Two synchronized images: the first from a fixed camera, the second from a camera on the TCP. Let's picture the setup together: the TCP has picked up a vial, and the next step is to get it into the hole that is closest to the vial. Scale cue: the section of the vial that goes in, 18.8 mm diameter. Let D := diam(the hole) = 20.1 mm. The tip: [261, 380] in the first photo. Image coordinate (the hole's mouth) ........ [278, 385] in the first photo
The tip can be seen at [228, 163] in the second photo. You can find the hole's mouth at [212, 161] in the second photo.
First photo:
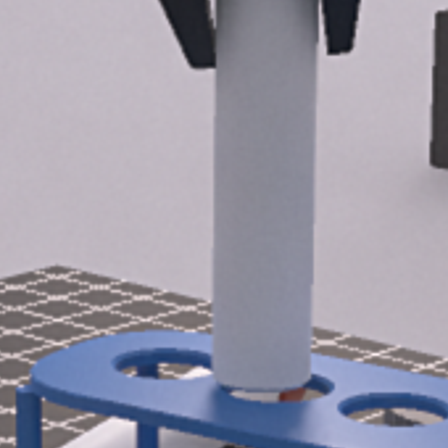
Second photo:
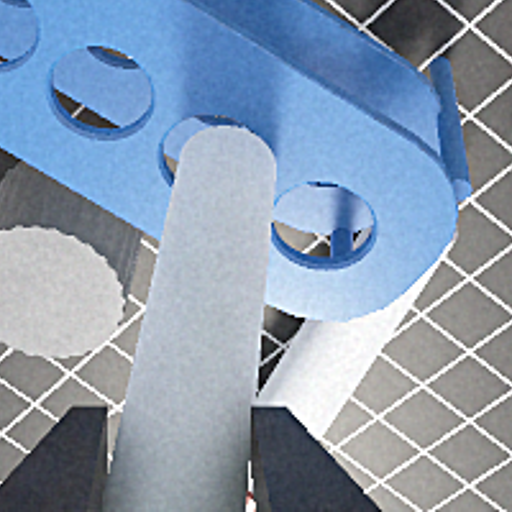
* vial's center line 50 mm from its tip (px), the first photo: [265, 118]
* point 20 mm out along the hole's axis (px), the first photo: [279, 283]
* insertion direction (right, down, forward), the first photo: [-0.03, 0.96, 0.29]
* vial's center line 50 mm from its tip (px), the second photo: [196, 363]
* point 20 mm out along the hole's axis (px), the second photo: [199, 228]
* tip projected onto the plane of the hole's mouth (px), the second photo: [228, 160]
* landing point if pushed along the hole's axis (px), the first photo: [261, 386]

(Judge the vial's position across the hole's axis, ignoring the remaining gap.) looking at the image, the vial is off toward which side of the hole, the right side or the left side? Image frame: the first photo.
the left side

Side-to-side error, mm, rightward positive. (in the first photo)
-3.2 mm

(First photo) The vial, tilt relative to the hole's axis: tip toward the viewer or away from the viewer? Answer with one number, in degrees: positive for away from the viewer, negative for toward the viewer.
0

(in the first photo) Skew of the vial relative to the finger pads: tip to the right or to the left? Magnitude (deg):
left, 8 degrees
